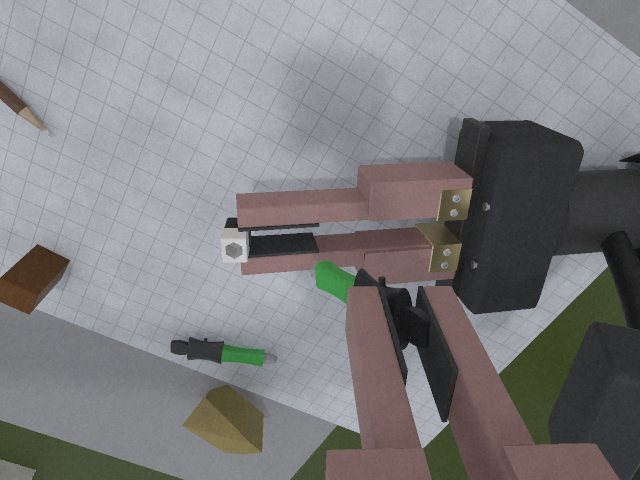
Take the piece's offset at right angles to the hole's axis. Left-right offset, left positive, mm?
-38.1 mm
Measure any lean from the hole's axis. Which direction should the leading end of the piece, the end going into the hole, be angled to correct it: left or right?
right
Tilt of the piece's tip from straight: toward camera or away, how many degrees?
Away, 18.2°
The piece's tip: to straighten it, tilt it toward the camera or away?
Toward, by 18.2°.
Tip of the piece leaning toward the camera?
No
